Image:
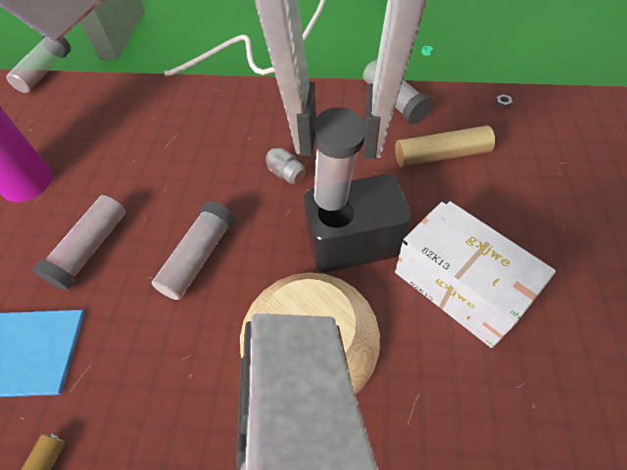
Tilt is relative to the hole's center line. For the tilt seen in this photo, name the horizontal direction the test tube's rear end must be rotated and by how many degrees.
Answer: Left, 4°

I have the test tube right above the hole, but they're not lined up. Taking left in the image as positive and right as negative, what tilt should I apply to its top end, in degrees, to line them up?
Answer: 4°

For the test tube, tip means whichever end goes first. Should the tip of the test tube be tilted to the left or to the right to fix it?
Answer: The tip should be tilted to the right.

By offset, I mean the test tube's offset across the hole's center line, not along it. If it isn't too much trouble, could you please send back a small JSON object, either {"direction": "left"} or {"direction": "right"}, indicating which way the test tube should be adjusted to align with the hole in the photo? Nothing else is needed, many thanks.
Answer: {"direction": "right"}

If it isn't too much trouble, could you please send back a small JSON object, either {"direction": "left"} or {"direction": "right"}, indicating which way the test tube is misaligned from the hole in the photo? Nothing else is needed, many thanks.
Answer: {"direction": "left"}

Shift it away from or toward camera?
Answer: Toward

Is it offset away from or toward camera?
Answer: Away

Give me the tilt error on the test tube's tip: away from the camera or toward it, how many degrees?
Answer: Away from the camera, 8°

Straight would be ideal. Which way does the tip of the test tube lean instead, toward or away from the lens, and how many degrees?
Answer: Away from the lens, 8°

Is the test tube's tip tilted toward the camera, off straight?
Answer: No.
